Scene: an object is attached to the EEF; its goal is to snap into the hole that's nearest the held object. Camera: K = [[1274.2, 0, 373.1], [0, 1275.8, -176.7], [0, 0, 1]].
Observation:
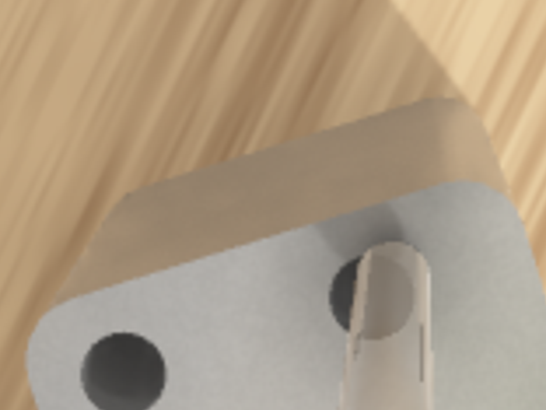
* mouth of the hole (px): [372, 297]
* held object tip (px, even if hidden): [393, 274]
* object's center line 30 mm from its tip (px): [386, 387]
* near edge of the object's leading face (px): [392, 242]
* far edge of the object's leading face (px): [394, 307]
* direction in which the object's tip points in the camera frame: [0.04, -0.01, 1.00]
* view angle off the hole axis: 21 degrees
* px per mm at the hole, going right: 8.2
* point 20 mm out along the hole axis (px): [373, 368]
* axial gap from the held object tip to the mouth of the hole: 2 mm
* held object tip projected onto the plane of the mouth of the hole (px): [393, 267]
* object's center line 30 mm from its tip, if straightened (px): [400, 386]

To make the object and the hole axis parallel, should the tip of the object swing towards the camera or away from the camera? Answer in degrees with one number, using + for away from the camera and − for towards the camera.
0

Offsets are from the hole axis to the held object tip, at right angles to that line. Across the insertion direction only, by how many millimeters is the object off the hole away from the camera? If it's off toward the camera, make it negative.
-4 mm

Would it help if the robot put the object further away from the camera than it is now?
Yes

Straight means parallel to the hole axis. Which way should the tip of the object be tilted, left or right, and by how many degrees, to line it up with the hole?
Left, 3 degrees

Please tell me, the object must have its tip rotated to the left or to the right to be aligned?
To the left.
